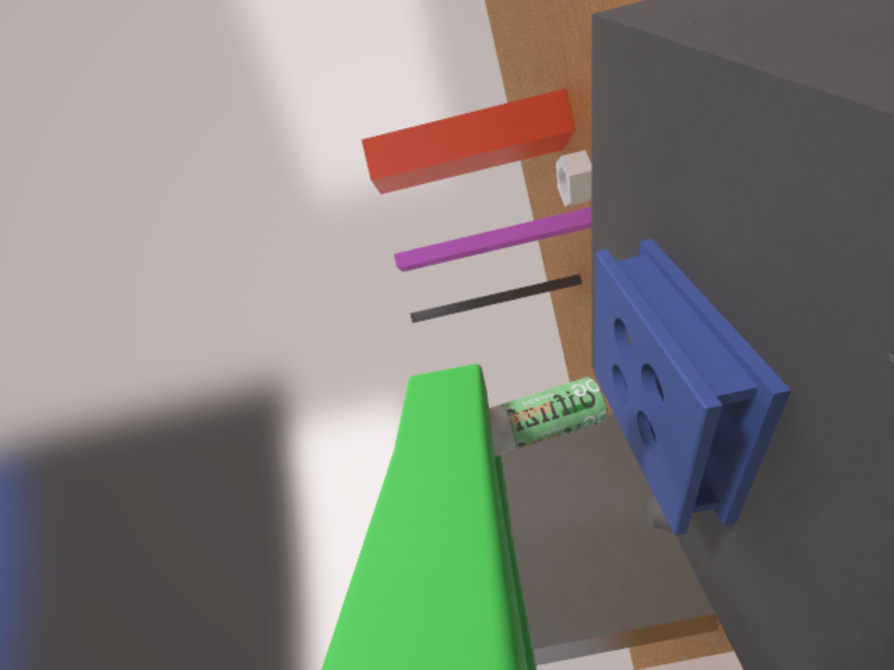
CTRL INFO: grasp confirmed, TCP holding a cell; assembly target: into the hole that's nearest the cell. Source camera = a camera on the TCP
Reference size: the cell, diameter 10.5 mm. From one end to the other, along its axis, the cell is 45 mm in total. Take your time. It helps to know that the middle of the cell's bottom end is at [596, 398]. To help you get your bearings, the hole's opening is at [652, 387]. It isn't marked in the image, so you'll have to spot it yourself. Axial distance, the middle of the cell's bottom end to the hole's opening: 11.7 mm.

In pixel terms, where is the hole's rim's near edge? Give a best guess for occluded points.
[661, 385]
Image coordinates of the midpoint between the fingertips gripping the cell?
[457, 420]
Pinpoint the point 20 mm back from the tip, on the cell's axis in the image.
[513, 425]
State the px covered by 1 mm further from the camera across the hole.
1.6
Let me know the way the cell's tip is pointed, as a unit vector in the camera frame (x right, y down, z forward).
[0.95, -0.28, 0.09]
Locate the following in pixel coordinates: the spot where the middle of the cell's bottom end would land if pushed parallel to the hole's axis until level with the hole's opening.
[647, 387]
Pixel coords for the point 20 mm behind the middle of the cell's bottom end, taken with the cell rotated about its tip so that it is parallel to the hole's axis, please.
[509, 417]
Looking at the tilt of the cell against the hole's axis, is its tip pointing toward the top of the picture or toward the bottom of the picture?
up
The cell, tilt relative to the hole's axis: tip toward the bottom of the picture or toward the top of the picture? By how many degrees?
up, 5°
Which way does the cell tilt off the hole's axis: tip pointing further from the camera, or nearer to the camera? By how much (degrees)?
further, 7°
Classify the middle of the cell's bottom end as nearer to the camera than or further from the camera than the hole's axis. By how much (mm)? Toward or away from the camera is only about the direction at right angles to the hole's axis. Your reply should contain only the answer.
further, 2.8 mm
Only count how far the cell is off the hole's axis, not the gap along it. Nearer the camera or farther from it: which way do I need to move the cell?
Nearer the camera.
